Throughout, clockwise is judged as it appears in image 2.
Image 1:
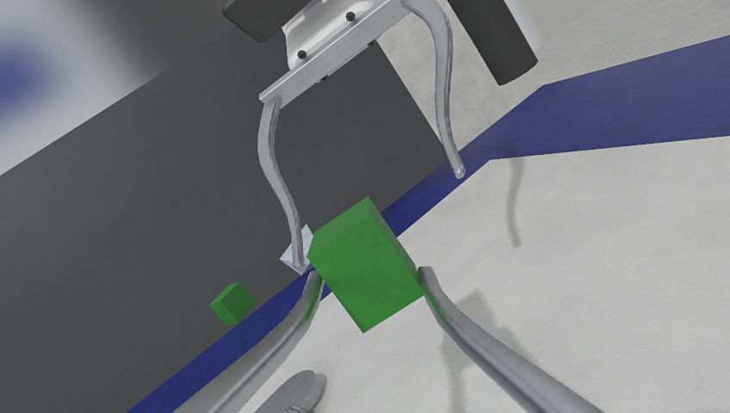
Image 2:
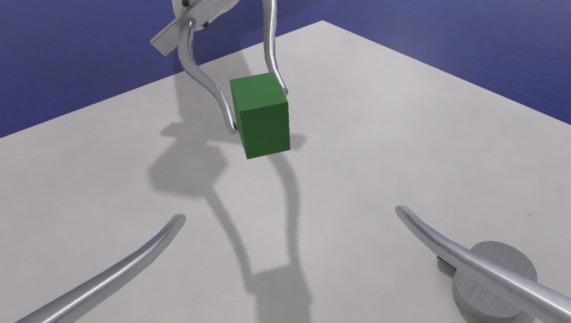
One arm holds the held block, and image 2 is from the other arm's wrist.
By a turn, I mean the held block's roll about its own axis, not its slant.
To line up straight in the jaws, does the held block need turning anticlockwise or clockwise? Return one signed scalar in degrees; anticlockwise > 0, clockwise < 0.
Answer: 32

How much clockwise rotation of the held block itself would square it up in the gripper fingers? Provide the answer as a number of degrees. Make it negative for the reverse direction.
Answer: -32
